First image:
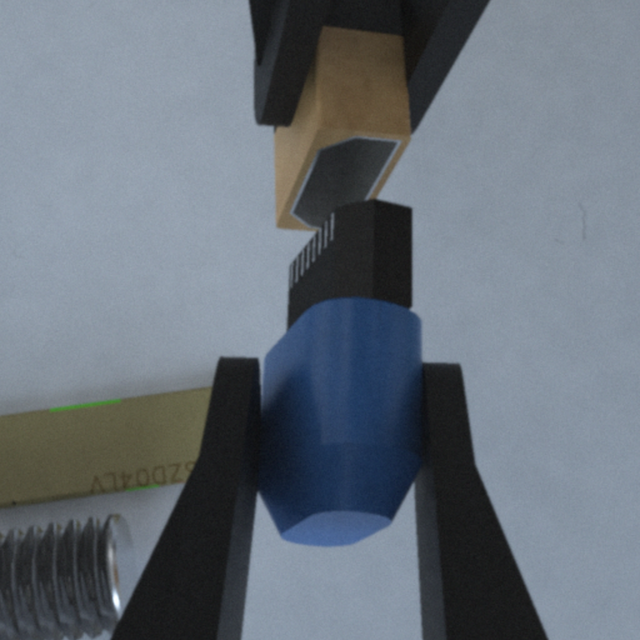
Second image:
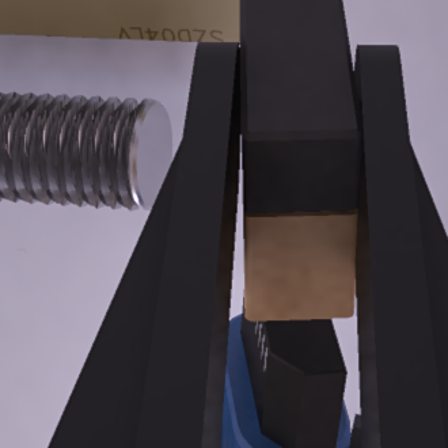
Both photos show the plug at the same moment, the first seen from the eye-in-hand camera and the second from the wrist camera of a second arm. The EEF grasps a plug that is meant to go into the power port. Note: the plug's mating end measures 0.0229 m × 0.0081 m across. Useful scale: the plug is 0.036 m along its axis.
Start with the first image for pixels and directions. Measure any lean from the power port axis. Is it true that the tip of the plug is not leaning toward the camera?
Yes
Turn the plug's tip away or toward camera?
toward
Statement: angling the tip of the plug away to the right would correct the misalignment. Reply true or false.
false
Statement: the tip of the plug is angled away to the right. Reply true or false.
true
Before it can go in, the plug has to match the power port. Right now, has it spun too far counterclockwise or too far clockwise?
clockwise
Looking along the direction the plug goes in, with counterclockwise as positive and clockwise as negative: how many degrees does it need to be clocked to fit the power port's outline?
7.9°
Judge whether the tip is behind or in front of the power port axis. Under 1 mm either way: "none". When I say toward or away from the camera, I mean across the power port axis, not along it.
In front
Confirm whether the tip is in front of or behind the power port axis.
In front
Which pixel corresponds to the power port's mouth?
(338, 185)
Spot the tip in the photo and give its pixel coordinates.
(342, 242)
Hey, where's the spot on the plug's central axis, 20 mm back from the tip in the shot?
(338, 394)
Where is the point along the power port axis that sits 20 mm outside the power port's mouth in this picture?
(345, 332)
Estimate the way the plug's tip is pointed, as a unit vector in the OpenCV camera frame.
[0.03, -0.92, 0.40]
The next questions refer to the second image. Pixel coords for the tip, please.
(291, 299)
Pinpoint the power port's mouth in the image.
(294, 233)
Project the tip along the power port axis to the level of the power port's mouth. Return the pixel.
(292, 242)
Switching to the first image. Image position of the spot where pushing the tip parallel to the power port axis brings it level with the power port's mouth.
(339, 179)
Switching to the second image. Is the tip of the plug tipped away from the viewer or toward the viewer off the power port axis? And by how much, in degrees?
2.1° away
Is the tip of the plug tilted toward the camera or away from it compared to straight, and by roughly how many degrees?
Away from the camera, 2.1°
